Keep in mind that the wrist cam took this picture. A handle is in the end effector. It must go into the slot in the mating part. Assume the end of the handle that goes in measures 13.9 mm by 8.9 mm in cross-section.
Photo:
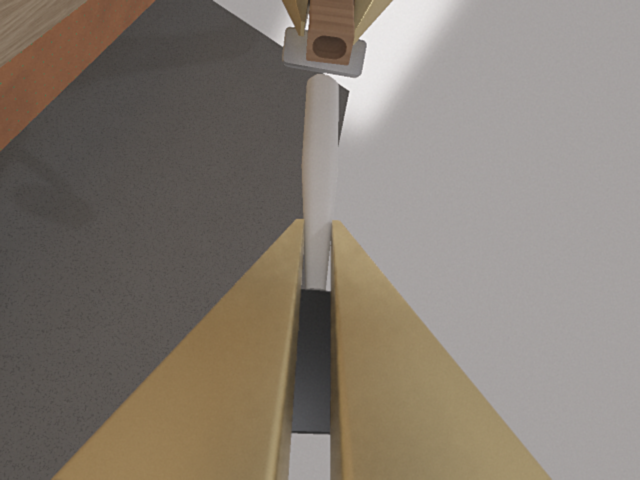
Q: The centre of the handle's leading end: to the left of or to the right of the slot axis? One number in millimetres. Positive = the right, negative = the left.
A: -3
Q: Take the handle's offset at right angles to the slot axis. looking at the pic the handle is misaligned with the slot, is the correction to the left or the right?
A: to the right
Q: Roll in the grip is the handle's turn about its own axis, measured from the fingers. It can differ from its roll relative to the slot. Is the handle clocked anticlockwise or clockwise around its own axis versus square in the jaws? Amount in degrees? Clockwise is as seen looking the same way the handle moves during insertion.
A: Clockwise, 5°
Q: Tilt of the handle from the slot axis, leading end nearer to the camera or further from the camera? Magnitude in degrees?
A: 0°
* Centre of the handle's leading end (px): x=322, y=79
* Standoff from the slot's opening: 23 mm
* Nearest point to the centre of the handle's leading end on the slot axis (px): x=328, y=80
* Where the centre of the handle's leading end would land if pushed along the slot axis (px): x=323, y=47
